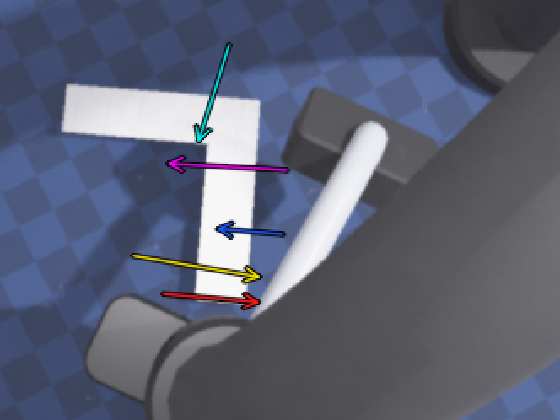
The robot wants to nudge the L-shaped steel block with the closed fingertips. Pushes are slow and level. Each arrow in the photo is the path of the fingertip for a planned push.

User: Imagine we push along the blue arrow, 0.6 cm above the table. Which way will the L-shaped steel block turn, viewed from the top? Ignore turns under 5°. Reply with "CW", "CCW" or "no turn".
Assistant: CW

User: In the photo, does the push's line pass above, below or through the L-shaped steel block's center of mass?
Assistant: Below it

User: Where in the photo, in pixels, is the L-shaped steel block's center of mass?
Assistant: (189, 164)

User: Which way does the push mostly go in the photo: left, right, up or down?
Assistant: left
